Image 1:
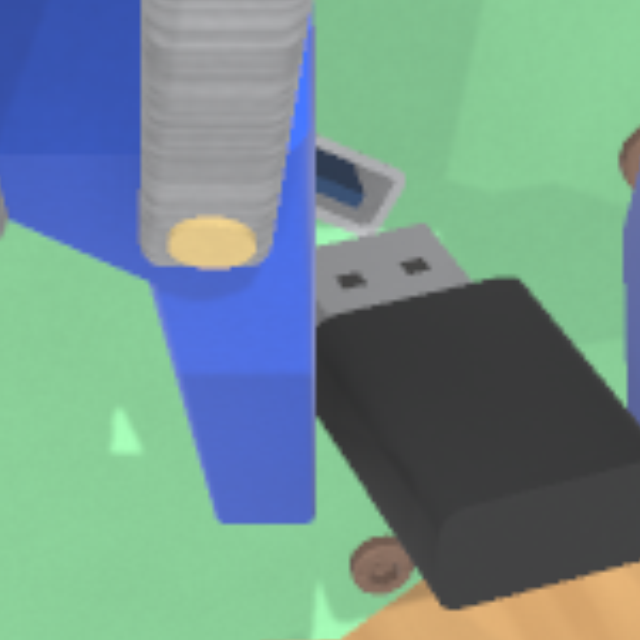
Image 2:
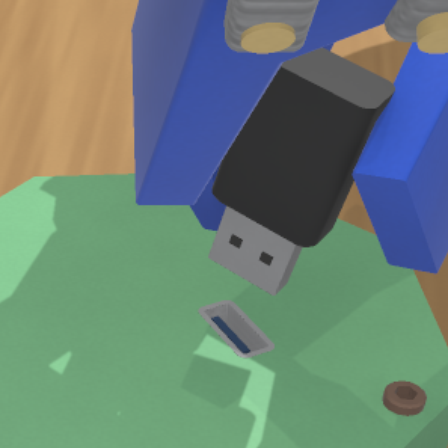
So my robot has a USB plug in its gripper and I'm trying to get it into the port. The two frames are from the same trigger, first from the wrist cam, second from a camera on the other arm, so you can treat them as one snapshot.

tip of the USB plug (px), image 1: (354, 261)
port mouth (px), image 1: (319, 178)
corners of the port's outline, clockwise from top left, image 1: (267, 125), (396, 180), (367, 227), (240, 175)
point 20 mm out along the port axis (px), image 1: (366, 316)
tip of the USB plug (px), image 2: (247, 270)
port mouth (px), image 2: (235, 328)
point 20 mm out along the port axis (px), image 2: (250, 224)
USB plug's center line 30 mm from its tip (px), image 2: (311, 109)
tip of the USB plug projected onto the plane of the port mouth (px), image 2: (238, 331)
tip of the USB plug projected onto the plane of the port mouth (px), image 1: (326, 181)

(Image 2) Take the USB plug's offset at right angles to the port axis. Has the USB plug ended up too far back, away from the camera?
No

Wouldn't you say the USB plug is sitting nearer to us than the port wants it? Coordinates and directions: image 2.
Yes

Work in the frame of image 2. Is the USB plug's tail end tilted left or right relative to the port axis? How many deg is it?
right, 10 deg

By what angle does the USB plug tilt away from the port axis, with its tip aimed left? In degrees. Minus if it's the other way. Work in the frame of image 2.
10

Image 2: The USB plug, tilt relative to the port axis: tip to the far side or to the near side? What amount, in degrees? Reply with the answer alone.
far side, 4 deg

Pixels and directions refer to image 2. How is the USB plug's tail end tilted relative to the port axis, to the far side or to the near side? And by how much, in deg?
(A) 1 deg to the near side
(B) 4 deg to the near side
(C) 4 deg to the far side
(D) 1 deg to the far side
B

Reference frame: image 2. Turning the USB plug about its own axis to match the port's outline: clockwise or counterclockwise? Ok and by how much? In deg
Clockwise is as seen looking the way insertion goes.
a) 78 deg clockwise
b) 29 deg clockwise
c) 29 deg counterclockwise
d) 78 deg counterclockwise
b

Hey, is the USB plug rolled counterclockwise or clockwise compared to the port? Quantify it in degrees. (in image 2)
counterclockwise, 29 deg

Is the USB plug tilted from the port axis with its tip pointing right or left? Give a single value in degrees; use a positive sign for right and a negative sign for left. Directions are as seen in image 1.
-11

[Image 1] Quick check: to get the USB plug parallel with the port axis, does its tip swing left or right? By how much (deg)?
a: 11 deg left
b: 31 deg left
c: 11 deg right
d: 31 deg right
c
